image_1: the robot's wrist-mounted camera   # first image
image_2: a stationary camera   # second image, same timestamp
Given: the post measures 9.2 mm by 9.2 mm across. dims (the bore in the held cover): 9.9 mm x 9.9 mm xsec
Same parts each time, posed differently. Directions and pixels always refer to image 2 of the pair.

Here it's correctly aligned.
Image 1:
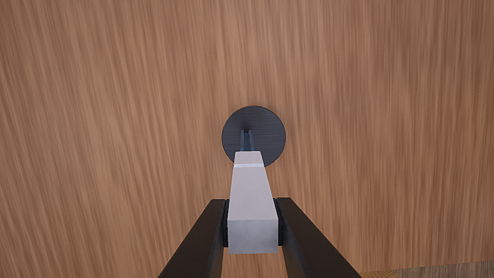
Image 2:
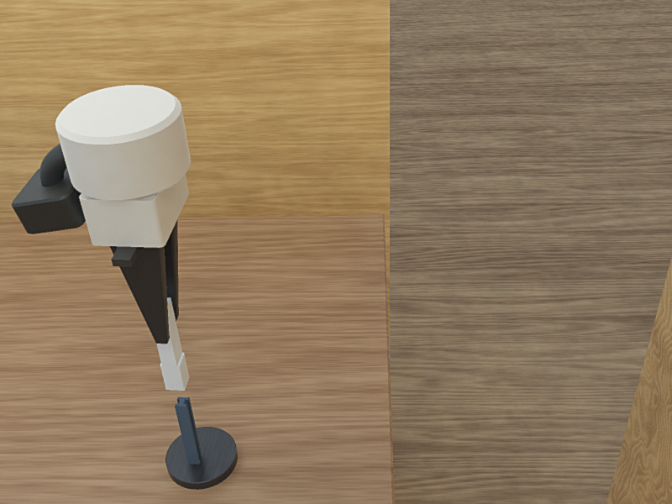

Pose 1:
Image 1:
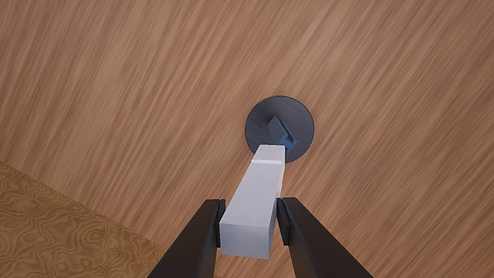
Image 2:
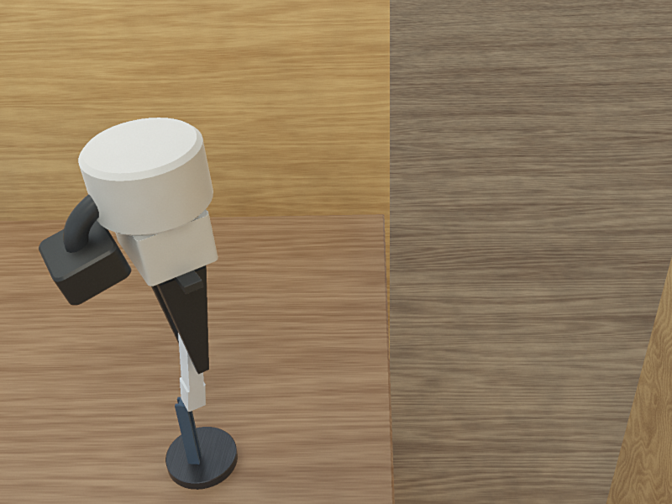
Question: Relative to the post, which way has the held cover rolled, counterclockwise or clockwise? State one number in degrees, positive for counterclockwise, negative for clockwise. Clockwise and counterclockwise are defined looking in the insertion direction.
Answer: 37

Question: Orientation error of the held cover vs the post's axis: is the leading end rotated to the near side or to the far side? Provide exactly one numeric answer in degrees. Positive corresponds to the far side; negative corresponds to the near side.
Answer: 10

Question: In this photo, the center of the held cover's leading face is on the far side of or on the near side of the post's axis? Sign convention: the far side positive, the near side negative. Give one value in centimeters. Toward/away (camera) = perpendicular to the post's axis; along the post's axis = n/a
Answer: -0.7

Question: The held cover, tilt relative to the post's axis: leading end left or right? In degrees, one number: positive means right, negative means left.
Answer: -5

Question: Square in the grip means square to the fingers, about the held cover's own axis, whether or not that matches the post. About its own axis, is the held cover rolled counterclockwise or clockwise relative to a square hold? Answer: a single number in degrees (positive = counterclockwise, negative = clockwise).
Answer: 0

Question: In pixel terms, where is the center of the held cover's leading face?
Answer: [193, 401]

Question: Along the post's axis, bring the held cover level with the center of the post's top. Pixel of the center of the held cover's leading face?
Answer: [194, 404]

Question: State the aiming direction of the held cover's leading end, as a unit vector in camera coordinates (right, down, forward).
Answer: [-0.10, 0.71, 0.70]

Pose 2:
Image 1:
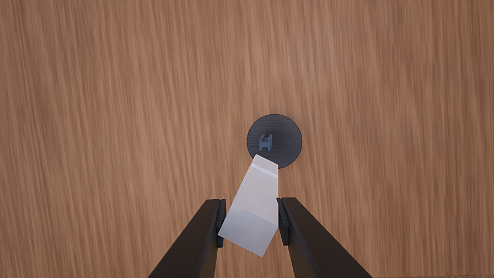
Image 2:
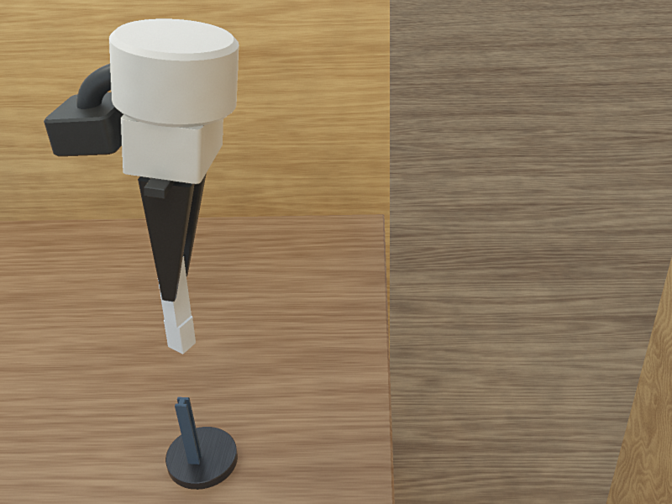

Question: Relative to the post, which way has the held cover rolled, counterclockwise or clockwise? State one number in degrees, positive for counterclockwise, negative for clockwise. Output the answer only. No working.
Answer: -26

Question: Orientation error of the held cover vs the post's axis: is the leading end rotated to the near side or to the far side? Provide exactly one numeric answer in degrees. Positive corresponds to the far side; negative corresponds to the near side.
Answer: 2

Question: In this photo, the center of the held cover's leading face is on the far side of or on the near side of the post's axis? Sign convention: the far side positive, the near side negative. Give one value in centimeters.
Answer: -0.3

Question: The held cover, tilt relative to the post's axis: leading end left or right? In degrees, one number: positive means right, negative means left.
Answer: -3

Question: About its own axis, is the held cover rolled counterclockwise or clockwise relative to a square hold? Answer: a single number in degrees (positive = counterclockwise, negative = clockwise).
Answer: -27

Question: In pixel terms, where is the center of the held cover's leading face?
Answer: [182, 344]

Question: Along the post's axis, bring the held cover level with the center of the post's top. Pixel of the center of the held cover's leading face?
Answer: [194, 401]

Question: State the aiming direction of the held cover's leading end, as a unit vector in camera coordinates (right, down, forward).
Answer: [-0.01, 0.79, 0.61]
